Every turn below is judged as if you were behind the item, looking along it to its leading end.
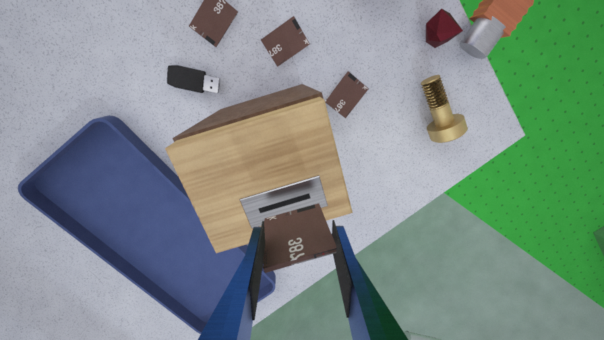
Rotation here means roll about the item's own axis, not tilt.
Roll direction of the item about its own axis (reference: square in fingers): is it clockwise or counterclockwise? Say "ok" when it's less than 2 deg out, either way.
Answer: Counterclockwise
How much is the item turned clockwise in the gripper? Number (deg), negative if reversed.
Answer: -14
